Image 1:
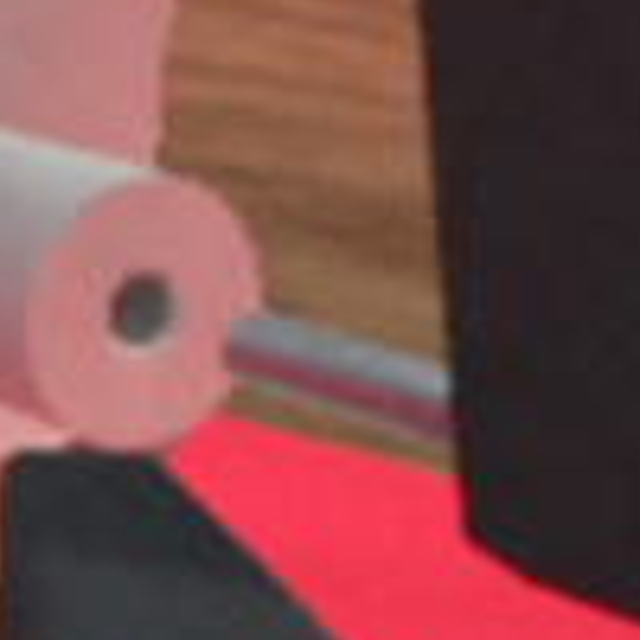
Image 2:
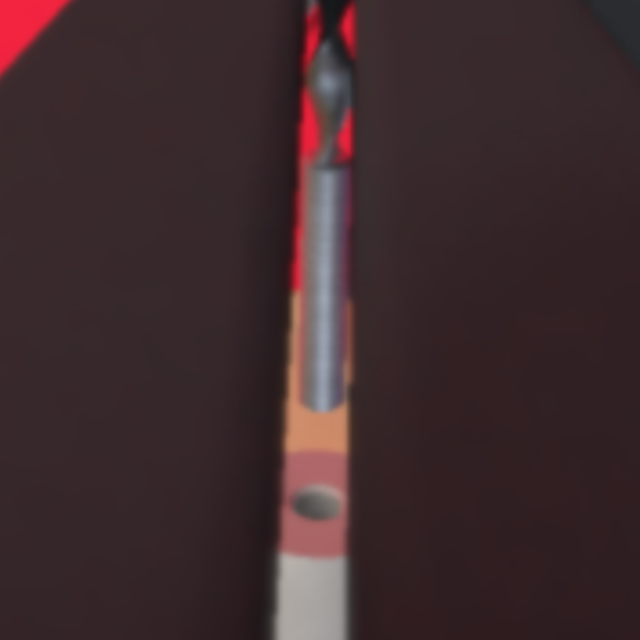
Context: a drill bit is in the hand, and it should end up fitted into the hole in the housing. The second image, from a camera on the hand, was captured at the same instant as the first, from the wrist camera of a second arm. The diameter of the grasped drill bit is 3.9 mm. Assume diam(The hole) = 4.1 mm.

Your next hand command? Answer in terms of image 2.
It's lined up and straight, so guide it straight in.
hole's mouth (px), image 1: (143, 312)
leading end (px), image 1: (247, 345)
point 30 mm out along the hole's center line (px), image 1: (490, 423)
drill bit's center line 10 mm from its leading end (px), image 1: (362, 382)
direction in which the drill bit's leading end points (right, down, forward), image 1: [-0.44, -0.23, 0.87]
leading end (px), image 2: (321, 402)
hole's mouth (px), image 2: (317, 502)
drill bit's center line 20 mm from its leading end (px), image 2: (326, 186)
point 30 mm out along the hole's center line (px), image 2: (327, 184)
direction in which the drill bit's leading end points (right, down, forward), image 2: [-0.02, 0.92, 0.38]
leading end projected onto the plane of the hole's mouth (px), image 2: (318, 502)
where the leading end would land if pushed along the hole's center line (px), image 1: (143, 312)
